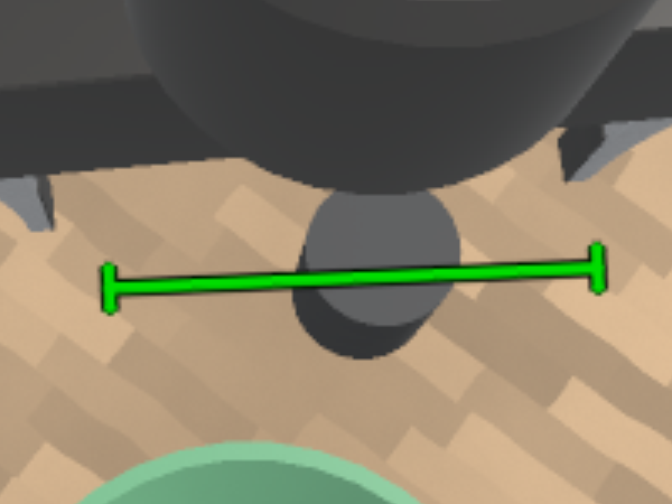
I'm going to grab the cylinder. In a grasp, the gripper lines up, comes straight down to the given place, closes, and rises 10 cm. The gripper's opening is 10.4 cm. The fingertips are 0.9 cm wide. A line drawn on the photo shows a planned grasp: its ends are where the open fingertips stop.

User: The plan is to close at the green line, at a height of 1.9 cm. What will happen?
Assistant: It's held firmly, and lifts cleanly.
